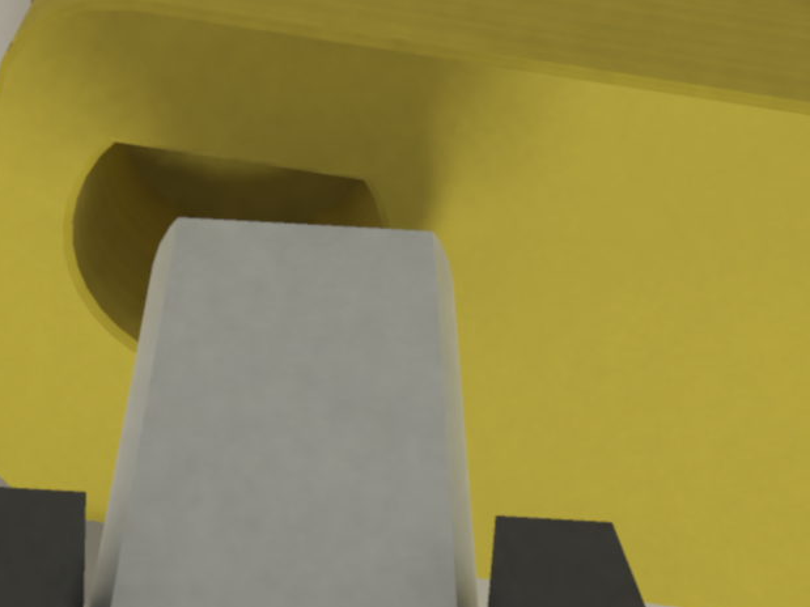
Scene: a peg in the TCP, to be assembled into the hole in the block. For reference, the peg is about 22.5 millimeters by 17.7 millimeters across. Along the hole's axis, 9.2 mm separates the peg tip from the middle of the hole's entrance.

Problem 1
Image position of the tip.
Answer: [302, 286]
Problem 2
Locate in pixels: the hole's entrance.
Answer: [226, 248]
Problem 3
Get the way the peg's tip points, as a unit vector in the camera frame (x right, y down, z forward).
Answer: [0.04, -0.56, 0.83]
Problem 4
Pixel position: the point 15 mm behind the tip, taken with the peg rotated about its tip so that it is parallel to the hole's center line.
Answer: [291, 413]
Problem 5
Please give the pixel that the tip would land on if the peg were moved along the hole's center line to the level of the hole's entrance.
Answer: [307, 222]
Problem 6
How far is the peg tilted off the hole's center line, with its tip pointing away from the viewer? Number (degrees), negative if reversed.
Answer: -5
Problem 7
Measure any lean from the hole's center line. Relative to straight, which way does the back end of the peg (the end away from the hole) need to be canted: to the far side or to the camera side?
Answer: Camera side
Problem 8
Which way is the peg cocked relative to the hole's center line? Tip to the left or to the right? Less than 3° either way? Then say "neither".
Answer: neither
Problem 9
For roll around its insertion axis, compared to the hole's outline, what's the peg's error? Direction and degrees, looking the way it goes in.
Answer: Counterclockwise 6°
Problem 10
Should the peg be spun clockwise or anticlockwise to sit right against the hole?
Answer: clockwise
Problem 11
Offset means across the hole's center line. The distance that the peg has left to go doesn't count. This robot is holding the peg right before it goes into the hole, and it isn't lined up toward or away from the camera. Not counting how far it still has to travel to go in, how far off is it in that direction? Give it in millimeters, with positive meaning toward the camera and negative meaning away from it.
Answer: +3.5 mm
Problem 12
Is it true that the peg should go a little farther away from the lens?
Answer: Yes
